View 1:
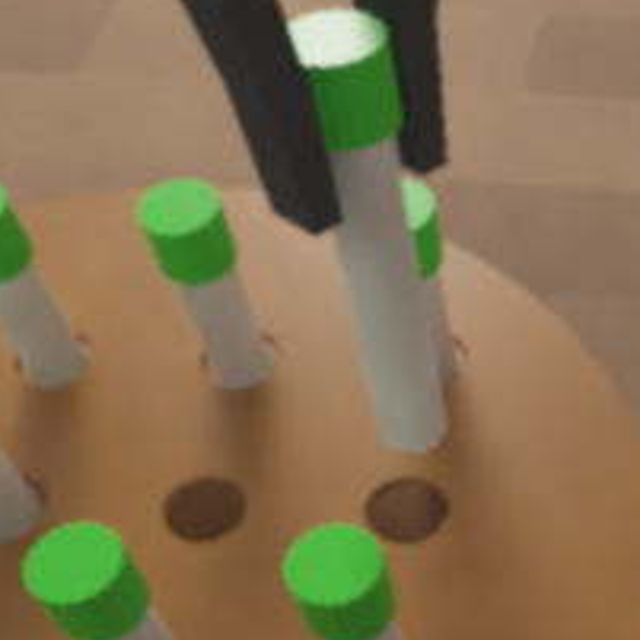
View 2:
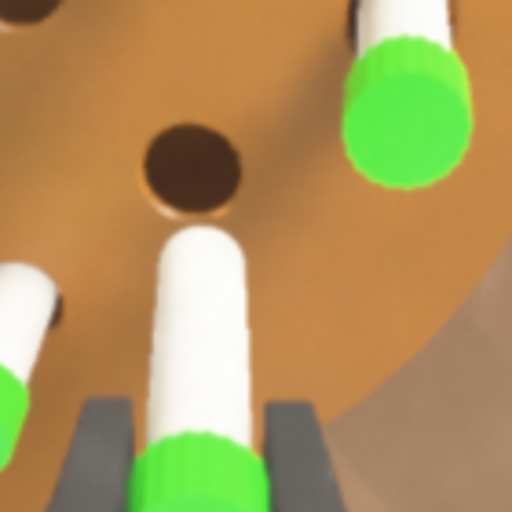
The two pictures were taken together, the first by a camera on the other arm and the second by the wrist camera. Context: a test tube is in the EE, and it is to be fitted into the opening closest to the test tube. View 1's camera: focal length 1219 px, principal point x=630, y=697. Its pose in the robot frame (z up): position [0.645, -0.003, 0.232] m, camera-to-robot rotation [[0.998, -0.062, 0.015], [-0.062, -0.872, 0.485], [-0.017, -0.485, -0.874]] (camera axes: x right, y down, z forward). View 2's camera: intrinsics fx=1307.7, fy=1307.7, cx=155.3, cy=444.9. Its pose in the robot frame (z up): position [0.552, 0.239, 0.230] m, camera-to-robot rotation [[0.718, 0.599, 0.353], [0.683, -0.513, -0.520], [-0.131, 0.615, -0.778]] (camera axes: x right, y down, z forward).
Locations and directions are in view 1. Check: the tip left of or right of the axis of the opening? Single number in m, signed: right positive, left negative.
0.0053
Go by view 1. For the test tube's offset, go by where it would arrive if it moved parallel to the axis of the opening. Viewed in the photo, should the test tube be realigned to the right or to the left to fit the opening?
Left
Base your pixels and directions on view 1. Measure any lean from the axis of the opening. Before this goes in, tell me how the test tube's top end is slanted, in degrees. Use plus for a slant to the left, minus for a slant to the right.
-2°
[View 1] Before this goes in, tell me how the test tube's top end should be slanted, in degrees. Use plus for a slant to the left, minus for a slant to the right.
+2°
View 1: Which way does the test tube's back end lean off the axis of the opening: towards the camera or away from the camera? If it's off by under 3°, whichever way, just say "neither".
Away
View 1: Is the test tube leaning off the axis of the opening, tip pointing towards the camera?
Yes
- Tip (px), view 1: x=414, y=431
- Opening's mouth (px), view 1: x=406, y=509
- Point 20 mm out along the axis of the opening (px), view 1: x=388, y=444
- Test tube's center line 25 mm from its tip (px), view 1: x=390, y=319
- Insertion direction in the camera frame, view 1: [0.02, 0.49, 0.87]
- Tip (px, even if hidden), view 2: x=201, y=263
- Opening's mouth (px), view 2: x=191, y=173
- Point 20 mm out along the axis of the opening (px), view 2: x=176, y=233
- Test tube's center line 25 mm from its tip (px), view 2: x=200, y=341
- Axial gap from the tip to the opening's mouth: 0.0227 m
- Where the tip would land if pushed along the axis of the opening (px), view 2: x=215, y=194
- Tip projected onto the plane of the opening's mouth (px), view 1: x=433, y=506
